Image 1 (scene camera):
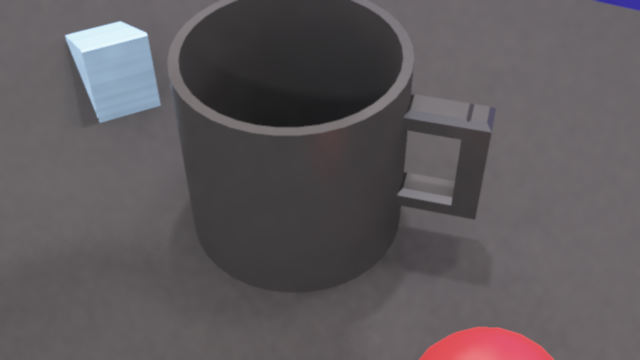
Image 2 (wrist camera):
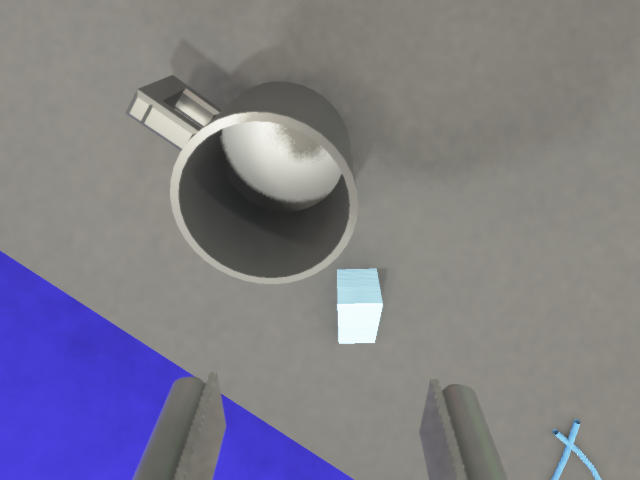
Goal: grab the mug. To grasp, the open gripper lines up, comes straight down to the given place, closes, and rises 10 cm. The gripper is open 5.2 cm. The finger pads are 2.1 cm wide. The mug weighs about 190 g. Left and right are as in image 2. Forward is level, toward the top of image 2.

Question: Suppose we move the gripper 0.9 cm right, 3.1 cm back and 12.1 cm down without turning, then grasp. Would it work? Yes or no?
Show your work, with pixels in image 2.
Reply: Open fingertips: [296, 254] and [389, 257]
Their height above the table: 3.8 cm
Way in: a finger hits the mug at [287, 277].
Answer: No

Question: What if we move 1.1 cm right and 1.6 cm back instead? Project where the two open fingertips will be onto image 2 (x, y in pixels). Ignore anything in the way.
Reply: [269, 438] and [457, 444]

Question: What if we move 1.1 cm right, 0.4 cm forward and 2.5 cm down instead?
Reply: [276, 321] and [445, 325]

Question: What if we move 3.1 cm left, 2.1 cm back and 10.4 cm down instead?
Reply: [215, 255] and [317, 257]

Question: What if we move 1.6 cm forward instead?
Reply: [214, 354] and [432, 360]
